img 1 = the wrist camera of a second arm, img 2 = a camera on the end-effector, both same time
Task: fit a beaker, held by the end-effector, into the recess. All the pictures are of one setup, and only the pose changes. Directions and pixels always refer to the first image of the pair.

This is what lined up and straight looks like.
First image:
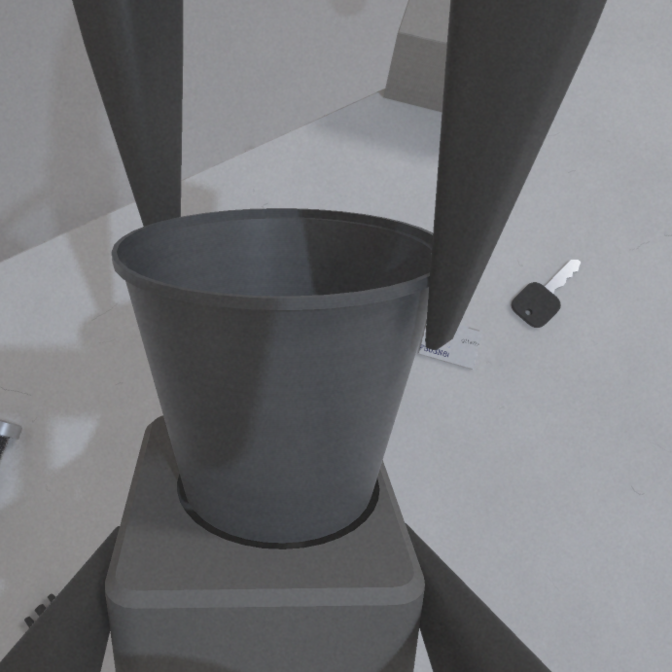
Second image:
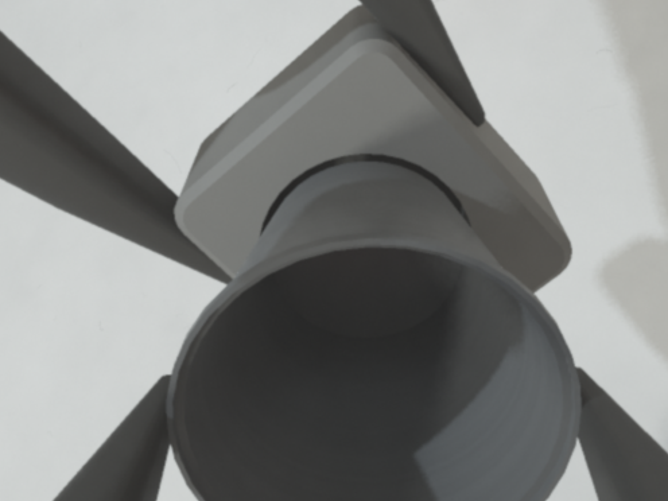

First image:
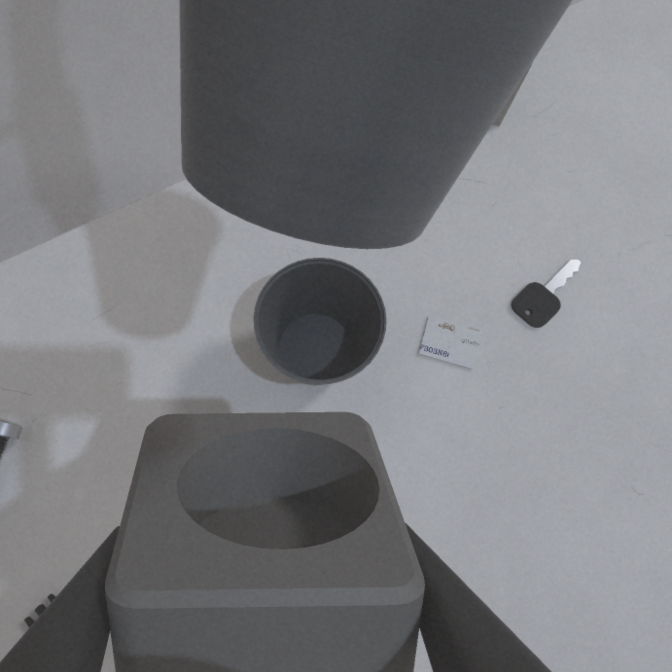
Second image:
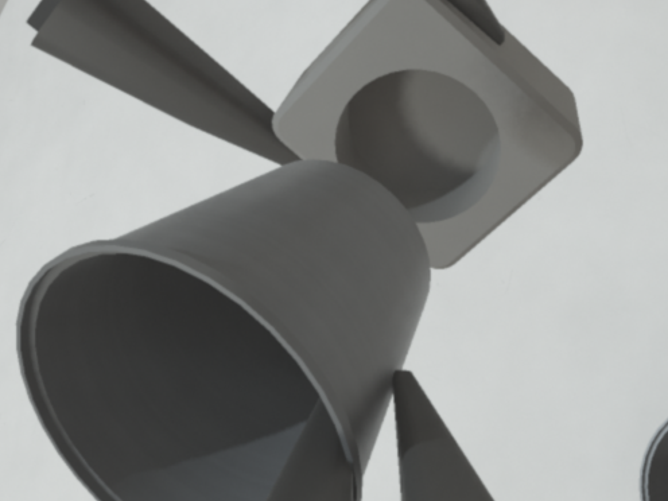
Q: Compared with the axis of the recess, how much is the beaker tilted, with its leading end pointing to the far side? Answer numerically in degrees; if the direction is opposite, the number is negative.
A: 10
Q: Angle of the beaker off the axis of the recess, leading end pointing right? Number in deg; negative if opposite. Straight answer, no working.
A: -14
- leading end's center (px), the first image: [304, 188]
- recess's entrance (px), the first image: [277, 480]
